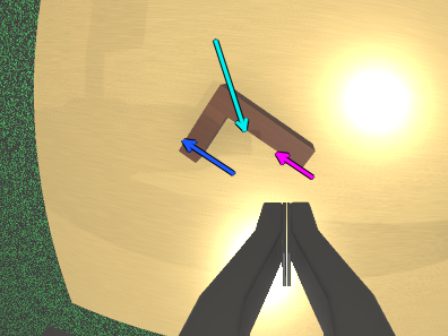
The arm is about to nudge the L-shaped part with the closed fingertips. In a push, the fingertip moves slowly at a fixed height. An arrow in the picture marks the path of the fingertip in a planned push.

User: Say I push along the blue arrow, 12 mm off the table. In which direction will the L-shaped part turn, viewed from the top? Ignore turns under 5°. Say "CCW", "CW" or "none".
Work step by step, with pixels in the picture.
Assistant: The push goes from [233, 173] to [184, 141].
In the picture, it goes mostly left.
The center of mass is at [242, 127].
The push's line passes below the center of mass.
Pushing left, below the center of mass, turns it clockwise.
Answer: CW
